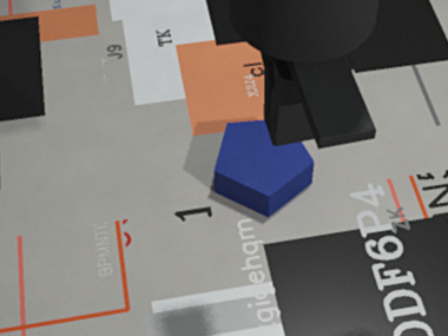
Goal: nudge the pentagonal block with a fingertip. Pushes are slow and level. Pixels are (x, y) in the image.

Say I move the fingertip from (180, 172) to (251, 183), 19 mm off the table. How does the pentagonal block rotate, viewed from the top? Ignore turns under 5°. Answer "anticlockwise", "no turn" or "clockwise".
anticlockwise
